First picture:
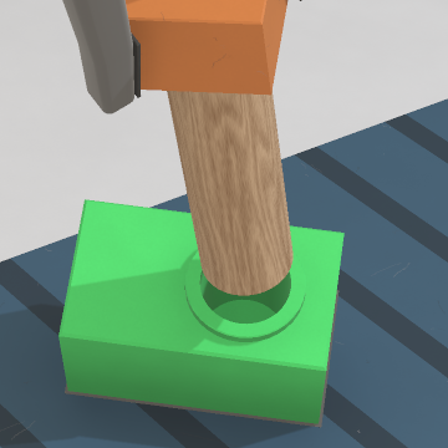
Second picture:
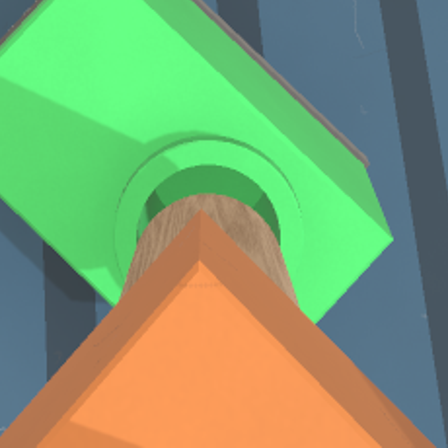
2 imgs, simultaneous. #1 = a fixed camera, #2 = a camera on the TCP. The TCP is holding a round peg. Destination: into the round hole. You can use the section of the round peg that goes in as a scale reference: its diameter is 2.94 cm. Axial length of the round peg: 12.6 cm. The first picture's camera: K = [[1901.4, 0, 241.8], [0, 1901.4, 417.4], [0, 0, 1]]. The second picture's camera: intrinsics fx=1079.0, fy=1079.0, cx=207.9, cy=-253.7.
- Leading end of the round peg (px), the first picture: (246, 257)
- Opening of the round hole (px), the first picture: (245, 282)
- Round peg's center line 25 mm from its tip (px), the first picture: (238, 208)
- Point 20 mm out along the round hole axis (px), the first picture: (246, 254)
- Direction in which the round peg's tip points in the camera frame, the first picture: [0.10, 0.53, 0.84]
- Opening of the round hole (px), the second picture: (208, 237)
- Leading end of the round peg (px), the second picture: (207, 276)
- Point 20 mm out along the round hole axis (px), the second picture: (207, 281)
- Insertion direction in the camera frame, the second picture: [0.01, 0.04, 1.00]
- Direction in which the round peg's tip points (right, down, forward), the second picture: [0.00, 0.25, 0.97]
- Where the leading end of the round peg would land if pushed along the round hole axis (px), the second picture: (208, 238)
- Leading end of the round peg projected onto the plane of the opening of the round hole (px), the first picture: (245, 282)
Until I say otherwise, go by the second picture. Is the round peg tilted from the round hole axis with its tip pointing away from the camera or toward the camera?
Away
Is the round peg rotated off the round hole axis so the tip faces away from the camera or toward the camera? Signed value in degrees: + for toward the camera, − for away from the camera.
-12
